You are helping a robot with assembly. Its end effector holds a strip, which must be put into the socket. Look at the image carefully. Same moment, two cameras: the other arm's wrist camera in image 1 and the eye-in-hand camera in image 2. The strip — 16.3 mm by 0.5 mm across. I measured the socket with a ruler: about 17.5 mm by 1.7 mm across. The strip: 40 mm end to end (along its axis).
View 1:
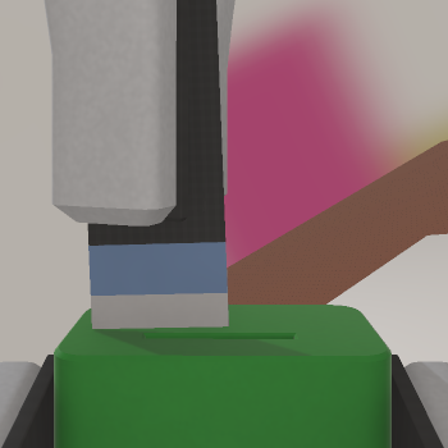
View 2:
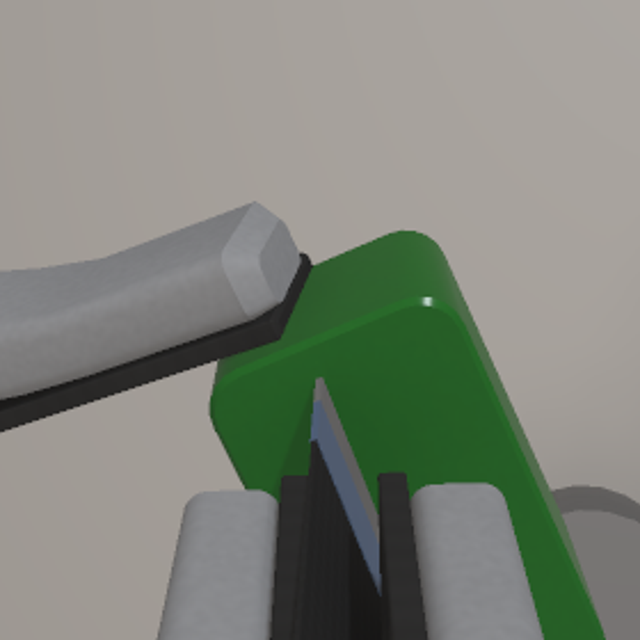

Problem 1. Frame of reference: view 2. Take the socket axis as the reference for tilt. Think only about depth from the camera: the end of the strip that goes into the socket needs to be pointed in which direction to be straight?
Toward the camera
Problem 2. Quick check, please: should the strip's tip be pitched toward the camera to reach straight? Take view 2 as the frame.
Yes
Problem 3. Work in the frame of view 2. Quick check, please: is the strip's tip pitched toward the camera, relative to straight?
No
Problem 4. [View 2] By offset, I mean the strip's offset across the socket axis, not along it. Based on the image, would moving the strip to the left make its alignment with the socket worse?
Yes
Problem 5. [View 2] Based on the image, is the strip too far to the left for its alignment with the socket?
Yes
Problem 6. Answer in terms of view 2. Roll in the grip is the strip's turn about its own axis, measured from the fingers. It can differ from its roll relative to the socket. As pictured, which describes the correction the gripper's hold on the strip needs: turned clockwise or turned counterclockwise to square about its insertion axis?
It needs to be turned clockwise.
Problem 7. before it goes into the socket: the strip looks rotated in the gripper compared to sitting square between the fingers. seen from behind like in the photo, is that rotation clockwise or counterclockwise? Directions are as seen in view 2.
counterclockwise
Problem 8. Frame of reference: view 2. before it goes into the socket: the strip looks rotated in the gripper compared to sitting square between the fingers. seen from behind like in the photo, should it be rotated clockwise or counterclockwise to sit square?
clockwise
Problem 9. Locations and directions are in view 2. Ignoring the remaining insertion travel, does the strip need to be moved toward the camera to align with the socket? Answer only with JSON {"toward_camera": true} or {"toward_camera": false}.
{"toward_camera": false}
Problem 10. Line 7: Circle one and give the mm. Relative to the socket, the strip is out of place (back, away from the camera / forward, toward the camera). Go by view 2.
Forward, toward the camera, 7.2 mm
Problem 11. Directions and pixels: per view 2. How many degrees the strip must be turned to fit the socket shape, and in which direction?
3° counterclockwise
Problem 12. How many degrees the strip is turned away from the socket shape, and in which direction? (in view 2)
3° clockwise
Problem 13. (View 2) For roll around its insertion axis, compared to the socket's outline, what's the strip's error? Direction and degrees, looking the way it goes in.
Clockwise 3°
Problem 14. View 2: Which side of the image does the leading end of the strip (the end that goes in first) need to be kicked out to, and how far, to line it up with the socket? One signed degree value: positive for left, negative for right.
2°
